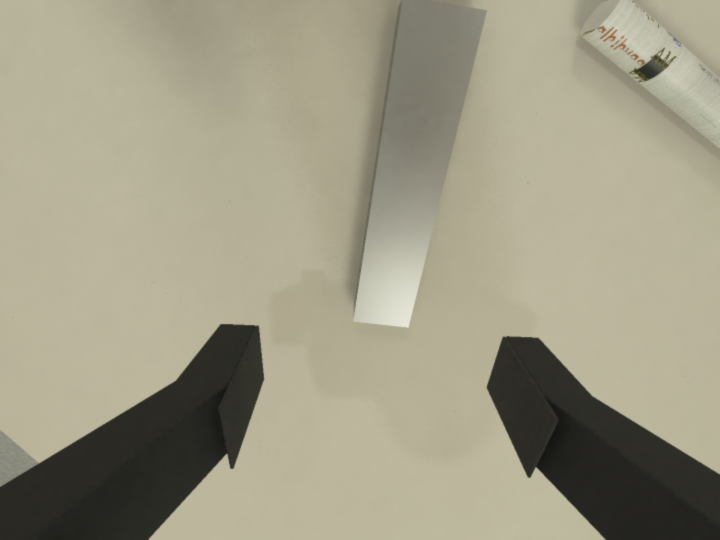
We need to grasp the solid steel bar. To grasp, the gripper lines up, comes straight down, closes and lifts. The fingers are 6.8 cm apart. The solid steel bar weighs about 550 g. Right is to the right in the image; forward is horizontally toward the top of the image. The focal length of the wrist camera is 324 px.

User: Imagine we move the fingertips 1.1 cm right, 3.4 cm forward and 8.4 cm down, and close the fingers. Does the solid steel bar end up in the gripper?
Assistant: Yes

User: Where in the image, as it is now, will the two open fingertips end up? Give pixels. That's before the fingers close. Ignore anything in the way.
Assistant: (323, 177) and (465, 185)

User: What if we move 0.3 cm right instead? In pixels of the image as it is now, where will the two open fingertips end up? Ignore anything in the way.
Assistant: (273, 353) and (505, 362)

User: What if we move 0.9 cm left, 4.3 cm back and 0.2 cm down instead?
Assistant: (253, 443) and (443, 449)

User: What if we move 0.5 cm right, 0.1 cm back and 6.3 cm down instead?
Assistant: (309, 263) and (454, 270)

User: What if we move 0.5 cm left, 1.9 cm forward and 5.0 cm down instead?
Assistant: (276, 231) and (445, 240)

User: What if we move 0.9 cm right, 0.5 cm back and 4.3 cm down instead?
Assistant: (313, 293) and (475, 300)

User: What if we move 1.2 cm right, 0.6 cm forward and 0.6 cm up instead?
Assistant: (298, 349) and (550, 360)

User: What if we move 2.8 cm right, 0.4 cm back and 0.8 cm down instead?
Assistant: (360, 346) and (570, 355)
